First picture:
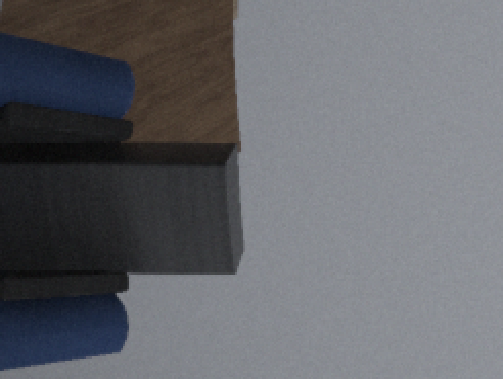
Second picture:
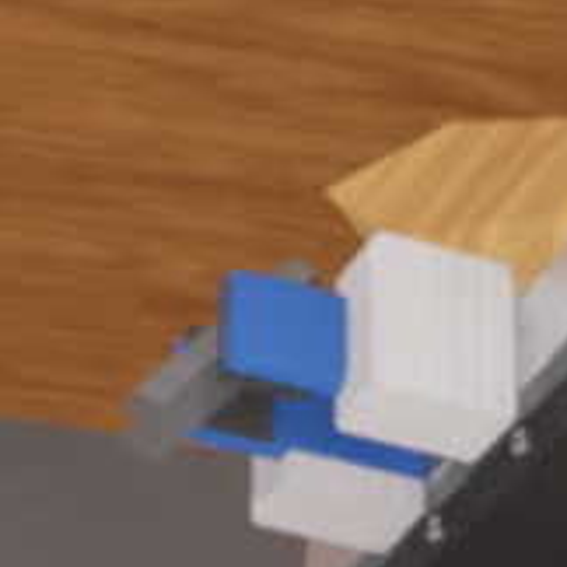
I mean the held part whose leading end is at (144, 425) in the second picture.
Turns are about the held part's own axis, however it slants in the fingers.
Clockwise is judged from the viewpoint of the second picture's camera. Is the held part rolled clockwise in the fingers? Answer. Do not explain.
no

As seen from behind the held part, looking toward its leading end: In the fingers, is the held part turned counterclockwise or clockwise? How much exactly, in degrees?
clockwise, 28.0°
